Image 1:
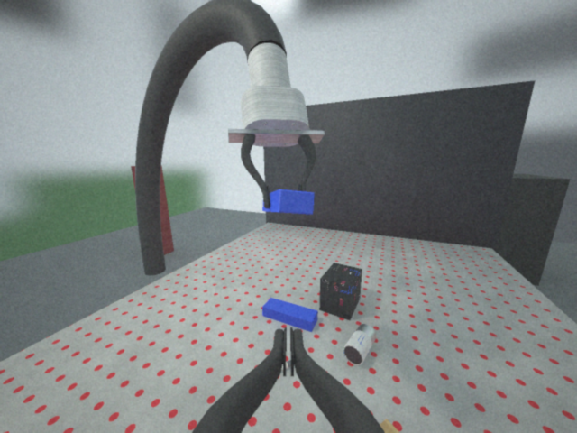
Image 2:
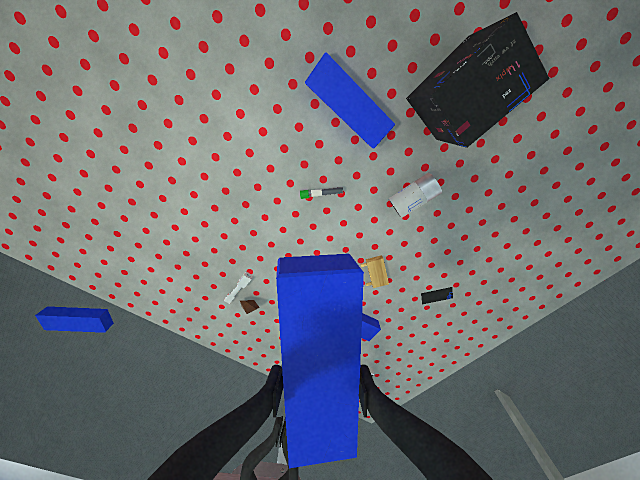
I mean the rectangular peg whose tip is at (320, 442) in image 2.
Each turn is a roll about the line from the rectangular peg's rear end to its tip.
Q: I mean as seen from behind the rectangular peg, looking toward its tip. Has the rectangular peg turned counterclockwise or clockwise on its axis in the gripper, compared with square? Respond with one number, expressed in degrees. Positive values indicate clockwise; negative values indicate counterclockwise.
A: -8

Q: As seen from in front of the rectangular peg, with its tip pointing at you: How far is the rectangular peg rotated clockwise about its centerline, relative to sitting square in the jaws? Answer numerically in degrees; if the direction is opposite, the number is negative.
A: 8

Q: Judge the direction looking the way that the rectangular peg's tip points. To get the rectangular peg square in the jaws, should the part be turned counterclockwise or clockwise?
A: clockwise

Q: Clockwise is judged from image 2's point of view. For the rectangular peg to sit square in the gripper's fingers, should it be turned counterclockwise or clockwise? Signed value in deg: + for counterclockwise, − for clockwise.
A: -8
